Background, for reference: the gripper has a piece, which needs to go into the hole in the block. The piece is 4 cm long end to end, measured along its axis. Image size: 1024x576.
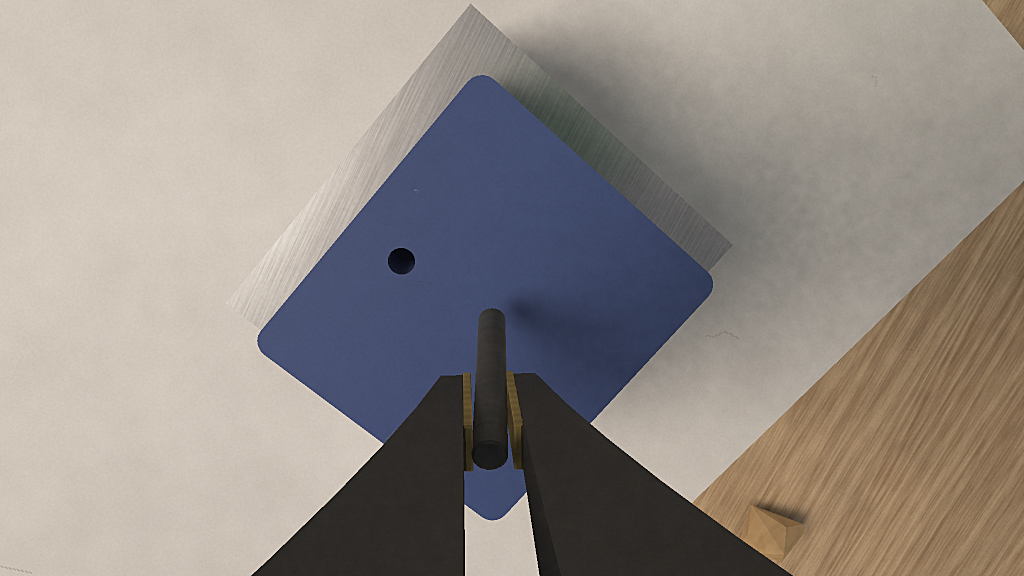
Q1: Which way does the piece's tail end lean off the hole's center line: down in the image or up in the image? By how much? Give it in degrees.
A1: Down, 10.7°
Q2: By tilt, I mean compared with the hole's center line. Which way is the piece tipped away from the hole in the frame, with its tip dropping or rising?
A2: rising
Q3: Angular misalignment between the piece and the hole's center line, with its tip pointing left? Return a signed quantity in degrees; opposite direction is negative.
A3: -2.7
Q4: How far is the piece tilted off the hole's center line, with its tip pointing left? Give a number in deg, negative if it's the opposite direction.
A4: -2.7
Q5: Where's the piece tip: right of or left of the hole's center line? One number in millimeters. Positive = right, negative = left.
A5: 16
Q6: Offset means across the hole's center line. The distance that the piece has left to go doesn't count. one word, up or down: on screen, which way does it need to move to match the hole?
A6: up
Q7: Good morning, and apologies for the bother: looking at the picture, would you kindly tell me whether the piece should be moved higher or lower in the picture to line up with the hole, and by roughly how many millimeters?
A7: Higher, by 9 mm
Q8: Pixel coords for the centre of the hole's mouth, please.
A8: [401, 261]
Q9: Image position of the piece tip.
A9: [492, 319]
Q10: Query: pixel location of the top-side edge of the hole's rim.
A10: [401, 247]
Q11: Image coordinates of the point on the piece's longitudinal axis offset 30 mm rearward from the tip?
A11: [490, 414]
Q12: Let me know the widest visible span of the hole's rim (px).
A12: 28 px
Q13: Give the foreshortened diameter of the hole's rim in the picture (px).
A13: 26 px
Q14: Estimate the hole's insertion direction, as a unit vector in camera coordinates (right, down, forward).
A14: [-0.07, -0.23, 0.97]
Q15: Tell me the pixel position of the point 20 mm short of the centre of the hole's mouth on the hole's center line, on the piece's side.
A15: [391, 286]
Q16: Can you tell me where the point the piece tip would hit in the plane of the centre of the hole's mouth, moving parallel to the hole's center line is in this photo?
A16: [490, 307]
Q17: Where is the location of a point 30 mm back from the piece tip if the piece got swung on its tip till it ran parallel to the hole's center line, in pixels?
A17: [500, 378]
